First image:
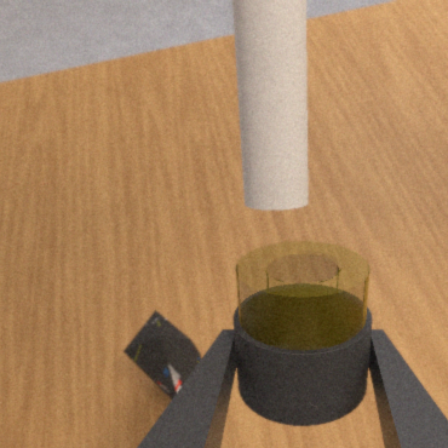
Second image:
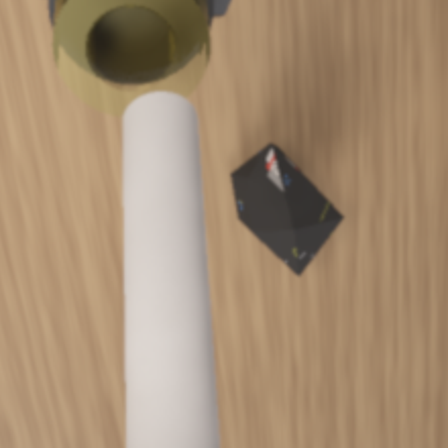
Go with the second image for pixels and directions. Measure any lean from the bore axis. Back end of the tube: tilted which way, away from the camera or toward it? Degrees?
Away from the camera, 6°

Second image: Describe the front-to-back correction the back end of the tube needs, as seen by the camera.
Leaning toward the camera

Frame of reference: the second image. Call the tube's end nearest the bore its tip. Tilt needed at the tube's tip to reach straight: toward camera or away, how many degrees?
Away, 6°

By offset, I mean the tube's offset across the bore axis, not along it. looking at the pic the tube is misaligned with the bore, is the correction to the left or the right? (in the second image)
to the left

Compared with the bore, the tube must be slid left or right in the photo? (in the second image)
Left

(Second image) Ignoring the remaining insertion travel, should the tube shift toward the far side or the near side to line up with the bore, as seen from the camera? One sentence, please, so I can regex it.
It should shift toward the near side.

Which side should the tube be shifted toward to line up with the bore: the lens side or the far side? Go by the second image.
the lens side
